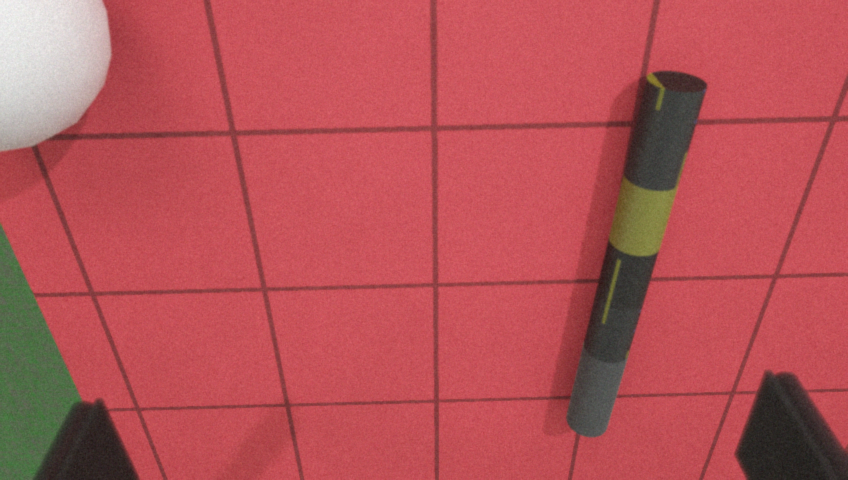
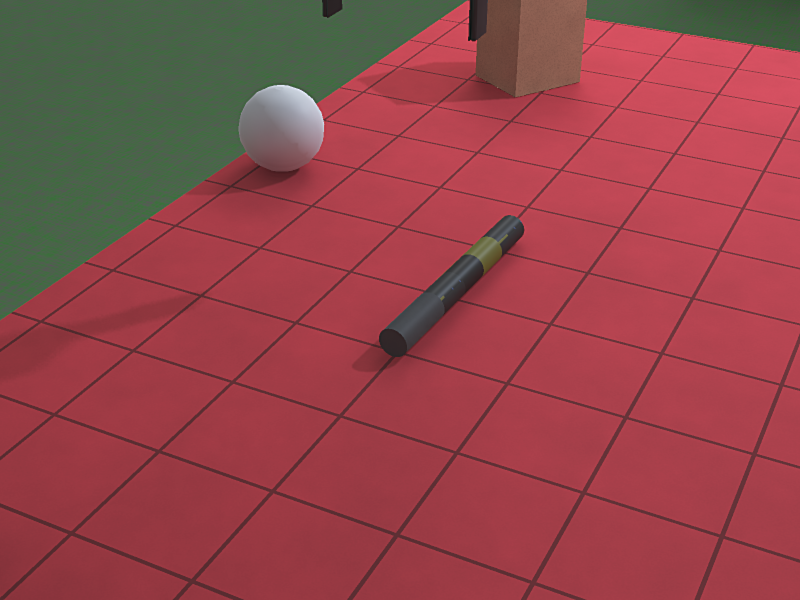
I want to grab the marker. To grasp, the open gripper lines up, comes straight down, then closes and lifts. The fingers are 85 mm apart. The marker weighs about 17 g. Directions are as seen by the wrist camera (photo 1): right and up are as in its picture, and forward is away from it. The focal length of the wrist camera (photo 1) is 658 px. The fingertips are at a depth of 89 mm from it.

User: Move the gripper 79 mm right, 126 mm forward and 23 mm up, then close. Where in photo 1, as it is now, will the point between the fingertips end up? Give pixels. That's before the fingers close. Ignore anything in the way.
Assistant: [668, 246]

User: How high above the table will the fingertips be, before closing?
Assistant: 5 mm

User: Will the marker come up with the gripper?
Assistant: Yes

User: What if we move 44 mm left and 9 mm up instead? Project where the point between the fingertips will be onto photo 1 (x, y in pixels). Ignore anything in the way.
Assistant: [111, 357]

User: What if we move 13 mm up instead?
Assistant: [431, 333]

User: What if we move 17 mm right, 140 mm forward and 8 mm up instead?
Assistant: [477, 289]
